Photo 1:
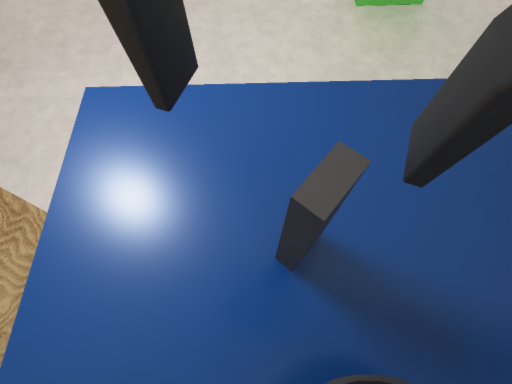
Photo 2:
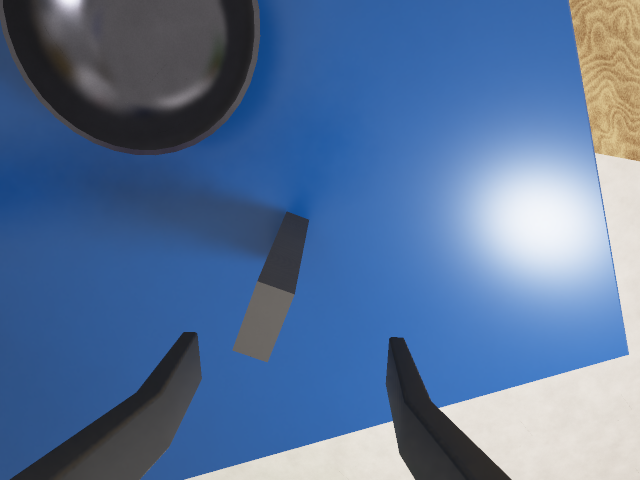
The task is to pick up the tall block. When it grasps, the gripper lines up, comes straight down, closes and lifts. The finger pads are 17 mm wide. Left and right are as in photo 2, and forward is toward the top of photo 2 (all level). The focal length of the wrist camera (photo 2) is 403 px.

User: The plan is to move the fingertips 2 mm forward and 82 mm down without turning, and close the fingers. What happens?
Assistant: A finger catches its edge, and pushes it aside.

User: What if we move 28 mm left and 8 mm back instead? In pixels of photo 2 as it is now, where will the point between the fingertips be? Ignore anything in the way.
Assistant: [202, 380]

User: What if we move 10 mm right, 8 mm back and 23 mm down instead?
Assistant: [327, 341]
